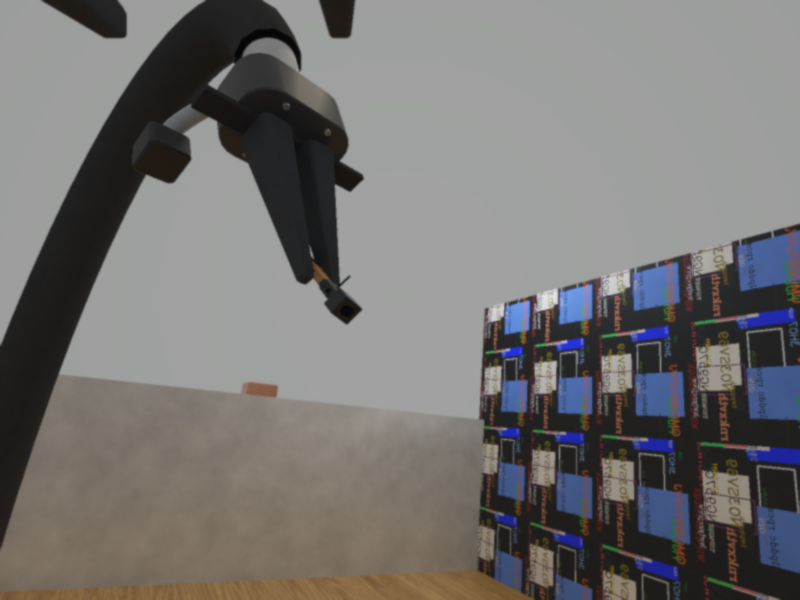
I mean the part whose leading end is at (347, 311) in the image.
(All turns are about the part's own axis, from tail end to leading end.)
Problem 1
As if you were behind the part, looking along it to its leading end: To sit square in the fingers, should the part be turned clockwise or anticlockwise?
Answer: Clockwise
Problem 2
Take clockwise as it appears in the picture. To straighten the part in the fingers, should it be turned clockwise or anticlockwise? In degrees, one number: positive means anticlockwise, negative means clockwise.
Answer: +17
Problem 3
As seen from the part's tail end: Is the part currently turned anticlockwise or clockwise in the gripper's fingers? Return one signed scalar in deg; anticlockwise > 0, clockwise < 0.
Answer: +17
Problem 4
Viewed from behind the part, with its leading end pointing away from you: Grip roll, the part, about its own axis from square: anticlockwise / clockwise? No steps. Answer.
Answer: Anticlockwise
